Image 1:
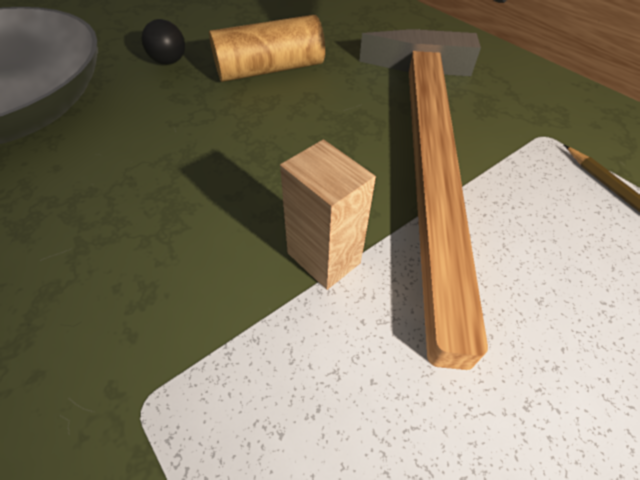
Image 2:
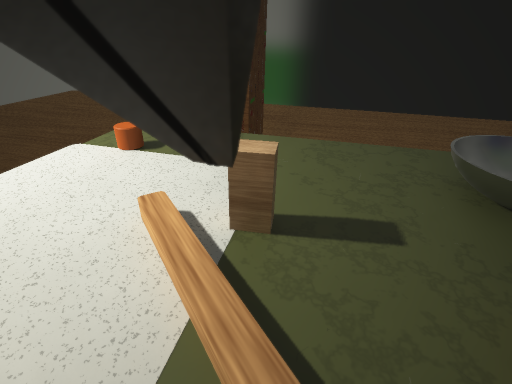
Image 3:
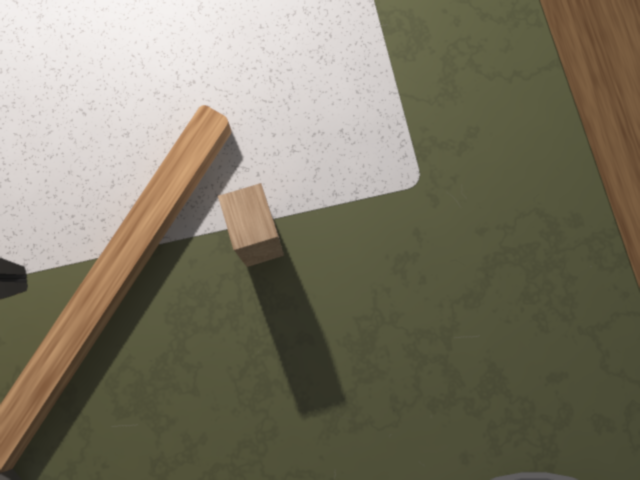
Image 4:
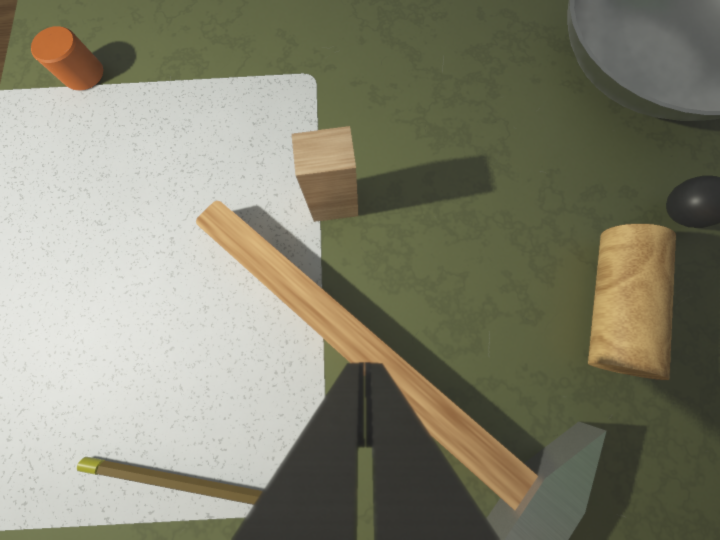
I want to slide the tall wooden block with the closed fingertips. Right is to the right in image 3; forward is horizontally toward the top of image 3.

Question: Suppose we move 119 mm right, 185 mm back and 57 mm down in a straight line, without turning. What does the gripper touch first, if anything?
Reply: Nothing
